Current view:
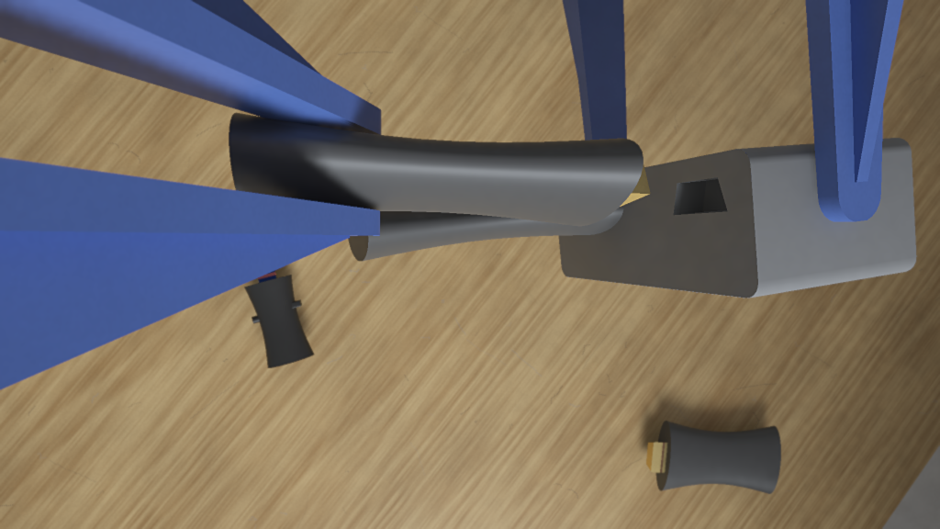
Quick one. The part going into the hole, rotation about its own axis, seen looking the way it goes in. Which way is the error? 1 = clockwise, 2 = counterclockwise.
2
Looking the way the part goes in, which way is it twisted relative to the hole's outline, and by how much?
Counterclockwise, 9°
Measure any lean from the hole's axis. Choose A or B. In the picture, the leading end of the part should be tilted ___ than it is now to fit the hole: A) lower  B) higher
B
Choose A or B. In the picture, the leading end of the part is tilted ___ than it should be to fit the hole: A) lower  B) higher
A
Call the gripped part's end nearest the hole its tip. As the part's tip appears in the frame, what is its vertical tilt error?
Tip tilted down
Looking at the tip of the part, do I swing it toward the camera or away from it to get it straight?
Away
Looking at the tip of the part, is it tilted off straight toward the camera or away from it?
Toward
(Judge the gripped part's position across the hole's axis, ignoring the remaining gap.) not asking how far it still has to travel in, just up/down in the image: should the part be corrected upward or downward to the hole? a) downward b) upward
a
